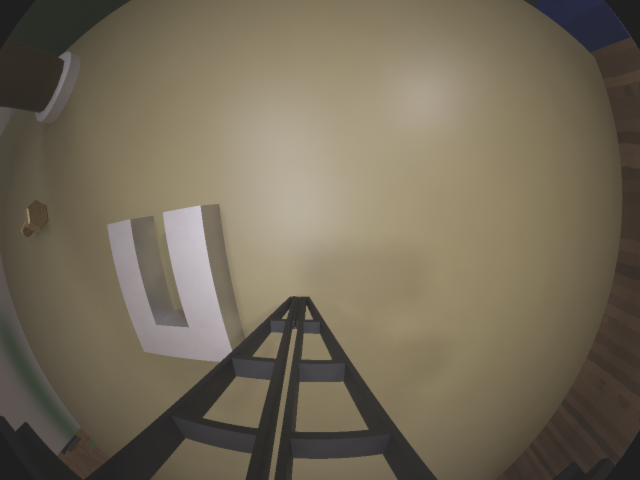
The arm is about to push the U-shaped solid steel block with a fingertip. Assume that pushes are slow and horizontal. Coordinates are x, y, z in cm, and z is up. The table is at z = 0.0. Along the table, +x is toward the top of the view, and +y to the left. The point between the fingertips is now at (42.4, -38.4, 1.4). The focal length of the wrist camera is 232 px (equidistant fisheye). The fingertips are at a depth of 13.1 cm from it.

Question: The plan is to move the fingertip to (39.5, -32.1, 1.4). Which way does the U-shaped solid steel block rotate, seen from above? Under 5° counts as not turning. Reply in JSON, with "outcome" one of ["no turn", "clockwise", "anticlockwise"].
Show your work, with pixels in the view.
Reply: The push goes from (299, 299) to (208, 334).
In the view, it goes mostly left.
The center of mass is at (173, 293).
The push's line passes below the center of mass.
Pushing left, below the center of mass, turns it clockwise.
Answer: {"outcome": "clockwise"}
